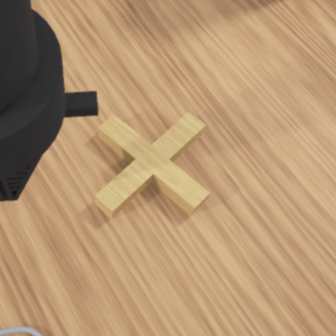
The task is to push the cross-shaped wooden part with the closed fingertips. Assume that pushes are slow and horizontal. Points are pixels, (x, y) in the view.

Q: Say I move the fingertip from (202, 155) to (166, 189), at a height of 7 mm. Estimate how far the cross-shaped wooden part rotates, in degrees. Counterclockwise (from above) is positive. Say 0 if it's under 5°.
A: -28
